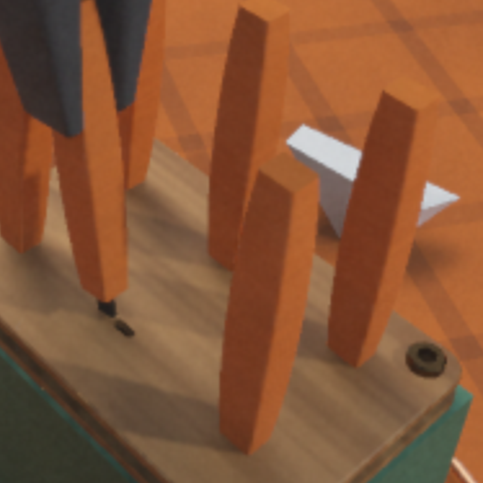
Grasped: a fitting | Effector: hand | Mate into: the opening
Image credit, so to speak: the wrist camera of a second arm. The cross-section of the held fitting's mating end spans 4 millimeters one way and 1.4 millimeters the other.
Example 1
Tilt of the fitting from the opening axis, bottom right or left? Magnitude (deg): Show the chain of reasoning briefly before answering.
Bottom at (107, 311)
30 mm back along its center line: (88, 160)
If it were straight, that would be at (115, 177)
The difference has a component of 28.7 px left
At about 6.5 px/mm, that's 28.7 / 6.5 = 4.4 mm
Its back end leans asin(4.4 / 30) = 8° that way, so its bottom points right
=> right, 8°
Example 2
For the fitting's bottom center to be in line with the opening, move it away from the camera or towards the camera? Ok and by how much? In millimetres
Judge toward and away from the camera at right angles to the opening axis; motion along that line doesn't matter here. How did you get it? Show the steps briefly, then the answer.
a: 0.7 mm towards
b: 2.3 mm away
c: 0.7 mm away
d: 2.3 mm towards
Bottom at (107, 311), opening at (123, 328)
Gap along the axis ≈ 1.0 mm
Pushed straight in, it lands at (107, 315)
Its miss has a component of 10.9 px away from the camera
Scale that way ≈ 4.64 px/mm
Offset = 10.9 / 4.64 = 2.3 mm
=> d
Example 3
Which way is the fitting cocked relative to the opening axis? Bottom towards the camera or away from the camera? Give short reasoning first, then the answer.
Bottom at (107, 311)
30 mm back along its center line: (88, 160)
If it were straight, that would be at (115, 177)
The difference has a component of 17.8 px away from the camera
At about 4.37 px/mm, that's 17.8 / 4.37 = 4.1 mm
Its back end leans asin(4.1 / 30) = 8° that way, so its bottom points towards the camera
=> towards
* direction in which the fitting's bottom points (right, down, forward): [0.12, 0.88, 0.45]
